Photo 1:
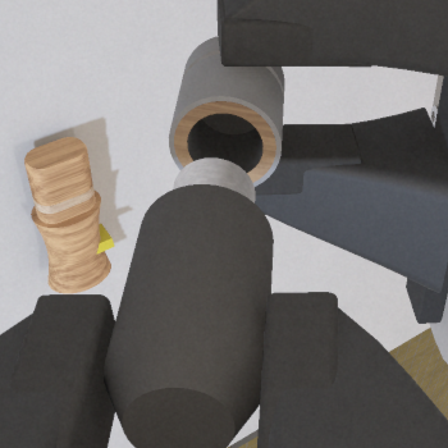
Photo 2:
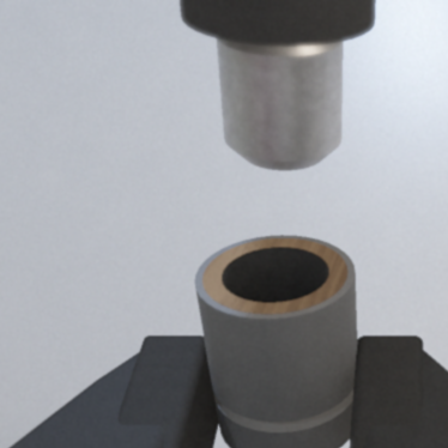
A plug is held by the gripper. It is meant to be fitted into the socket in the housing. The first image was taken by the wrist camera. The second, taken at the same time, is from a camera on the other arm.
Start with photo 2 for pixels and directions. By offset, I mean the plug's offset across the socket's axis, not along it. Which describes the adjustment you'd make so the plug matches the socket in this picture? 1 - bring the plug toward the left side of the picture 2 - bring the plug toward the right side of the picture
1
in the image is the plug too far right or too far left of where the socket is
too far right
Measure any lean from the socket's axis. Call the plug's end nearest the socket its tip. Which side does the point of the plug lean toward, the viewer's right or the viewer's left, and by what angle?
The viewer's left, 3°
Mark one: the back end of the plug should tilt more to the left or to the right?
left
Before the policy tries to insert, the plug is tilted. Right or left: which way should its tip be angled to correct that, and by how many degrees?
Right, 3 degrees
